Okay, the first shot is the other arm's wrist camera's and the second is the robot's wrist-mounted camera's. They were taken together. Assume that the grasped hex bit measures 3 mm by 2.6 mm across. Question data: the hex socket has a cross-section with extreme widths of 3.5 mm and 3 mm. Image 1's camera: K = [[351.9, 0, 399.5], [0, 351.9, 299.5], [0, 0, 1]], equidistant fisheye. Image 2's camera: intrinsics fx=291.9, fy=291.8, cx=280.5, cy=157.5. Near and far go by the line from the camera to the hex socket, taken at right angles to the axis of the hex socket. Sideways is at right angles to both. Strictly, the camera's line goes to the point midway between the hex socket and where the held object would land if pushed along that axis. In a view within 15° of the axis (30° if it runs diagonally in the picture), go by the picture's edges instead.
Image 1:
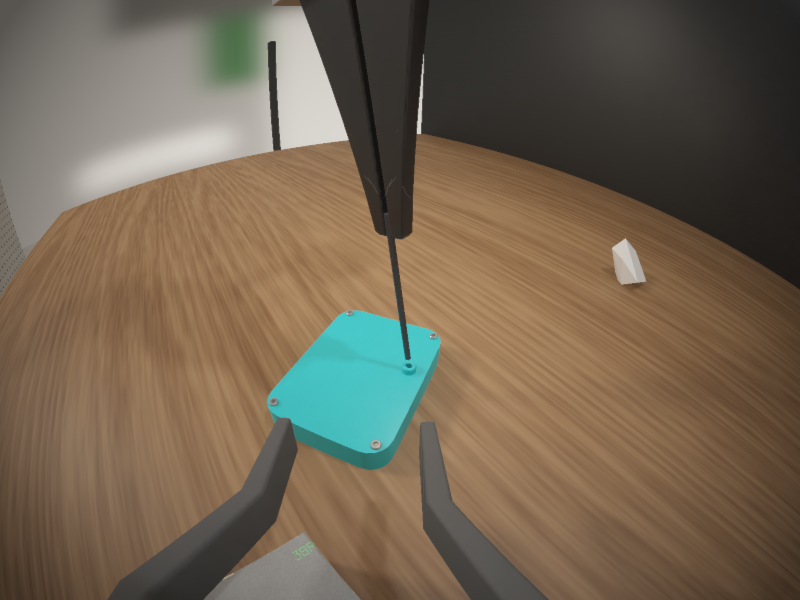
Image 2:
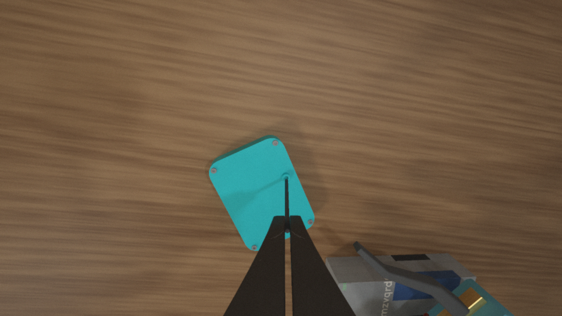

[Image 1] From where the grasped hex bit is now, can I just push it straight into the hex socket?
No. Swing the grasped hex bit's rear end 9 degrees to the right and 3 degrees toward the viewer, pivoting on its tip. Twist it 22 degrees anticlockwise, as seen from its rear end. Move the grasped hex bit 1 mm to the right. Then guide it straight in.
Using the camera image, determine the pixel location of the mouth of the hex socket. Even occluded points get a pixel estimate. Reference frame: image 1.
(409, 365)
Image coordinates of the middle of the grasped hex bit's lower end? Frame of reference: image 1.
(408, 358)
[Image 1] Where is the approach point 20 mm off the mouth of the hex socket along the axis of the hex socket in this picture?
(411, 334)
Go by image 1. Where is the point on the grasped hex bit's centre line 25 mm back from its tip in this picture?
(401, 315)
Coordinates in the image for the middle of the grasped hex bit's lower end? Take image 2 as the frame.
(286, 180)
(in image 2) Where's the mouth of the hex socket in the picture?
(286, 178)
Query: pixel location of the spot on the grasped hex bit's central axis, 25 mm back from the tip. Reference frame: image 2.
(286, 194)
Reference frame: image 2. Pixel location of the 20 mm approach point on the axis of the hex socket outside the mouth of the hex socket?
(290, 186)
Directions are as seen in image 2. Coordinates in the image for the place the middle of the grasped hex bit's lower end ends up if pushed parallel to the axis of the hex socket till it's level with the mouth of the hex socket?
(285, 178)
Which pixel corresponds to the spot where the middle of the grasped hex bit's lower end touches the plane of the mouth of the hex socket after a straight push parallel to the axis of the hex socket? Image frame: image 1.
(407, 365)
